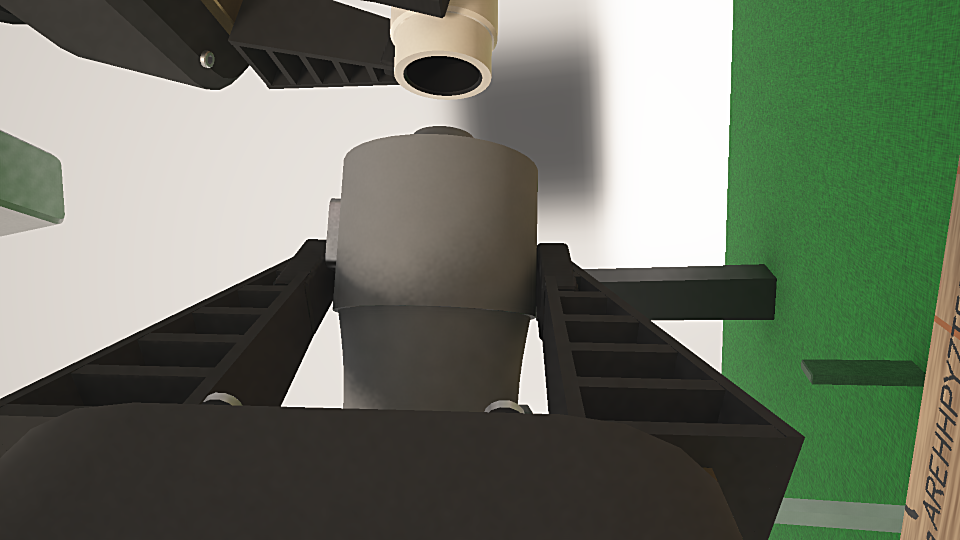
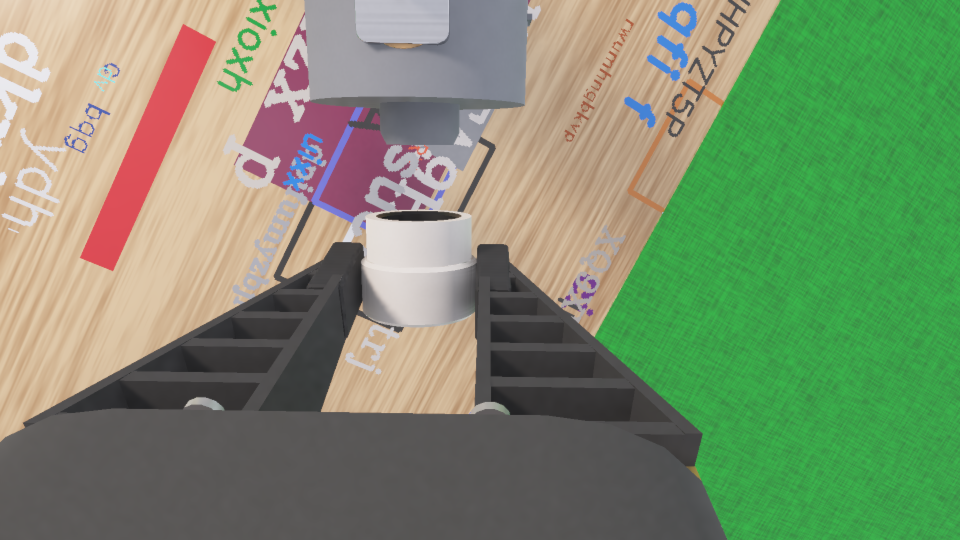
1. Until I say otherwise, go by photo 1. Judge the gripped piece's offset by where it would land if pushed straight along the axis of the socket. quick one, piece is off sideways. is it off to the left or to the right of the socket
to the right
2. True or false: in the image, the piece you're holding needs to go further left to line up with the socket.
True
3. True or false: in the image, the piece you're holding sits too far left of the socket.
False
